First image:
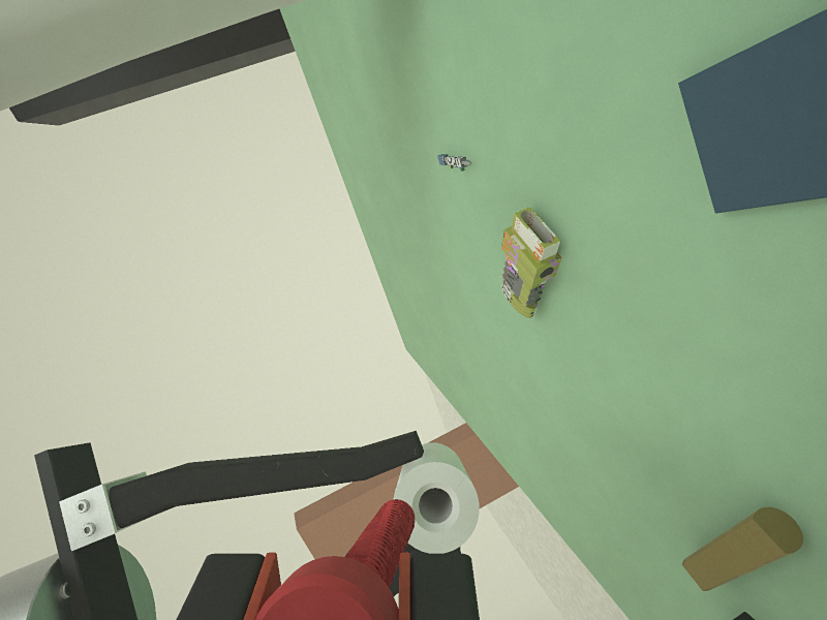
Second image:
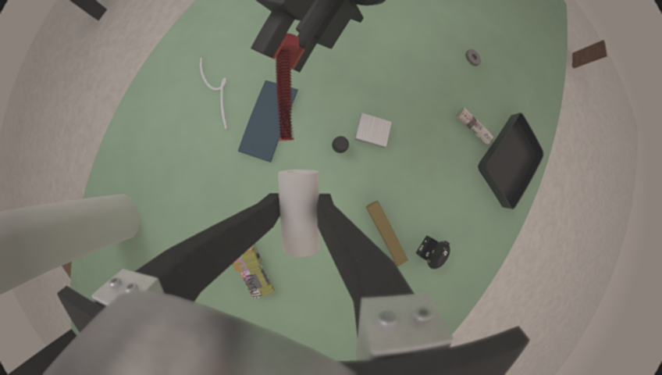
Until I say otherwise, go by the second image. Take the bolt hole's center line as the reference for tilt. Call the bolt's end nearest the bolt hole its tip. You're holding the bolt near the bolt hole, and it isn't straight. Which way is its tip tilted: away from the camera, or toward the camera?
away

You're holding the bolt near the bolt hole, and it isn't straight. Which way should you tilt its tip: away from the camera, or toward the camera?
toward

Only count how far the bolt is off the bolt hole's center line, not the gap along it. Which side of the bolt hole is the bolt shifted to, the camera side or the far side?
The camera side, 8.0 mm.

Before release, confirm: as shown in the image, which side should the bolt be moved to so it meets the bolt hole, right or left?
Right

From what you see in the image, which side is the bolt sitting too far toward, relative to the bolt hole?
The left

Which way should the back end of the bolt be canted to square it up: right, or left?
It should be canted right.
